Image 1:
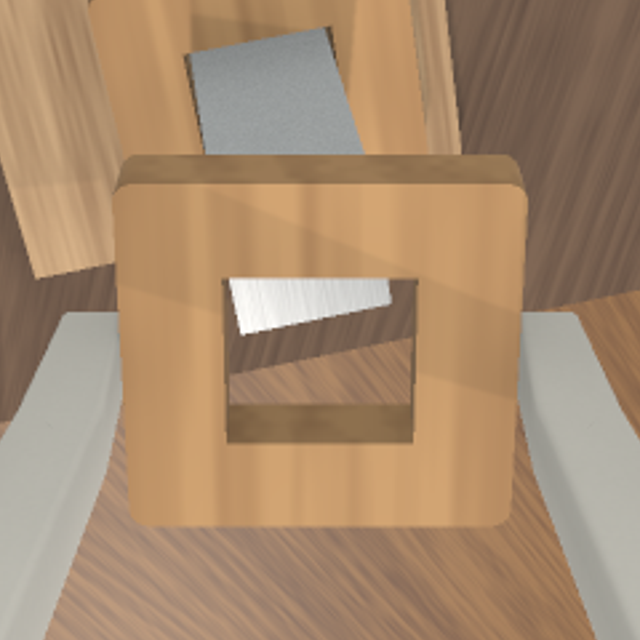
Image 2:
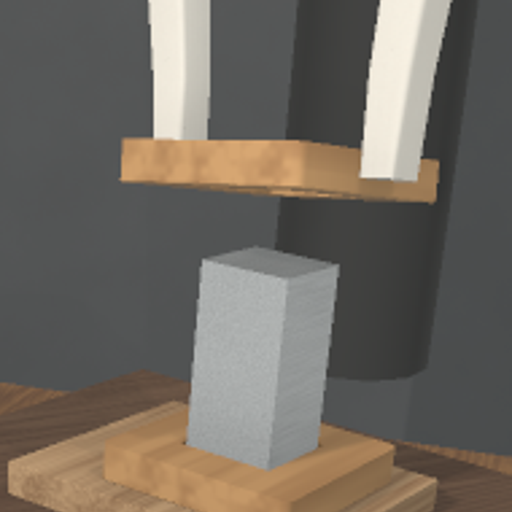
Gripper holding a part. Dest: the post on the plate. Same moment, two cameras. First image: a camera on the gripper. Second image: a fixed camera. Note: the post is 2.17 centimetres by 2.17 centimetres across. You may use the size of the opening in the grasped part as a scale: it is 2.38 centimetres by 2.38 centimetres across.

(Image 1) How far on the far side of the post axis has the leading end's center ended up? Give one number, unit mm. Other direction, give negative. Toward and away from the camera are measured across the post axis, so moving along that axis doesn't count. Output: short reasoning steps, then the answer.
Image 1: leading end at (319, 326), post at (305, 259)
Image 2: leading end at (278, 192), post at (271, 262)
Let g be the gap along the axis, d the offset away from image 1's camera, and s the offset to the right in image 1
s ≈ -0.2 mm
In image 1 it looks 8.9 mm out along the axis: 0.61 g + 0.79 d = 8.9
In image 2 it looks 14.9 mm out along the axis: 0.98 g - 0.19 d - 0.1 s = 14.9
Solving: g = 15.1 mm, d = -0.4 mm
Answer: -0.4
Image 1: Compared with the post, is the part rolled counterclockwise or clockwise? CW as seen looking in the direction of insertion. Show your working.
Across its leading end, its midline runs from (129, 326) to (510, 326)
Matched to the post, that would run from (132, 351) to (510, 301)
So it's rolled about 9° clockwise
Answer: clockwise
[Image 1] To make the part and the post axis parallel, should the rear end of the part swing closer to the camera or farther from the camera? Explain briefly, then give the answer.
If it were straight, the part would be seen about 40° from end-on
It's seen about 31° from end-on
Its rear end leans 40 - 31 = 9° closer to the camera, so its leading end points farther from the camera
Answer: farther
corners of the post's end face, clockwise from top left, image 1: (214, 211), (372, 179), (391, 303), (241, 334)
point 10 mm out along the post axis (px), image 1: (315, 303)
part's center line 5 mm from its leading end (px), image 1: (319, 347)
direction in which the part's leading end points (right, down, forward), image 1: [0.00, -0.38, 0.93]
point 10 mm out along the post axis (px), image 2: (275, 216)
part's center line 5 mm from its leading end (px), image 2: (280, 168)
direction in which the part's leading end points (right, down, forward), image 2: [-0.07, 0.99, 0.16]
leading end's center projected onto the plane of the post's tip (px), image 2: (271, 261)
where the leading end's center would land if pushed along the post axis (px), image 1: (303, 256)
